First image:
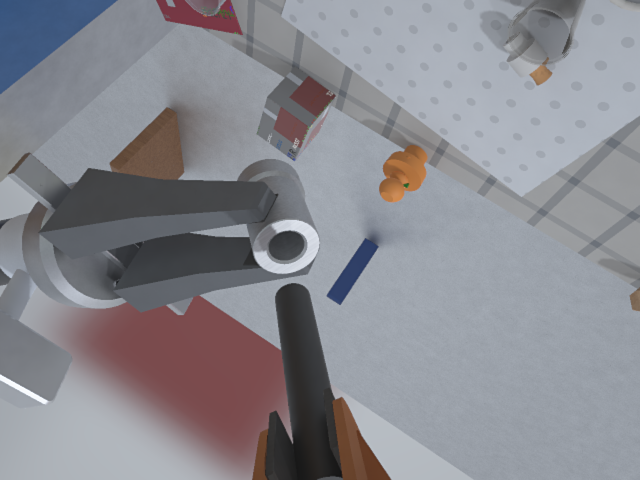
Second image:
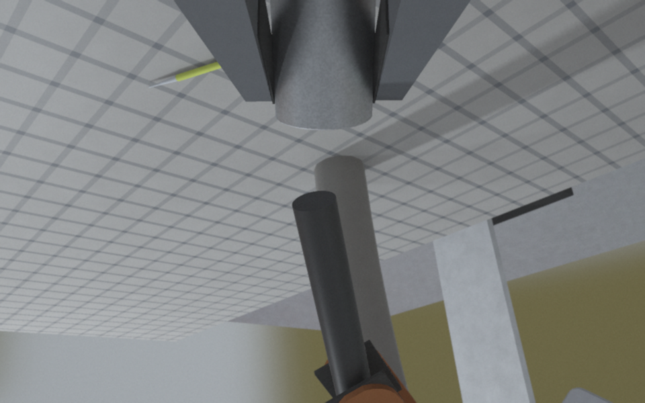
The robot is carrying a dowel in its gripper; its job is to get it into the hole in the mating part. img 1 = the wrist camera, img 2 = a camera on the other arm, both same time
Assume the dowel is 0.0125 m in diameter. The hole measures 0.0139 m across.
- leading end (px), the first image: [292, 298]
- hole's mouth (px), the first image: [287, 247]
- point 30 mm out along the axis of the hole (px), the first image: [303, 299]
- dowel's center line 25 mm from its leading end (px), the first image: [300, 342]
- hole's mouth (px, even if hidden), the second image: [323, 115]
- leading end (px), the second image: [313, 200]
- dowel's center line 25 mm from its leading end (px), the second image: [329, 275]
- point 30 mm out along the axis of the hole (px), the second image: [324, 215]
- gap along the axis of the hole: 22.9 mm
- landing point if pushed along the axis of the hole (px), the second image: [312, 121]
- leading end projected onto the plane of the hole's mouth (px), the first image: [280, 259]
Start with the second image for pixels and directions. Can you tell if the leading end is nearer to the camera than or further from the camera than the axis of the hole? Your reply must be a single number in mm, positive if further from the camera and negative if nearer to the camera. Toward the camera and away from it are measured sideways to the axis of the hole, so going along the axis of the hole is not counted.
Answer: -4.8
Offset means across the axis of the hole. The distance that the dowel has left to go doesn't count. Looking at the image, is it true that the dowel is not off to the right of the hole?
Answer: Yes
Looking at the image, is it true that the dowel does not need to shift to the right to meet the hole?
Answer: No
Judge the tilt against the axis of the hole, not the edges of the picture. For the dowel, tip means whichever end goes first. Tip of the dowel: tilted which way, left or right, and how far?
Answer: 10° to the left
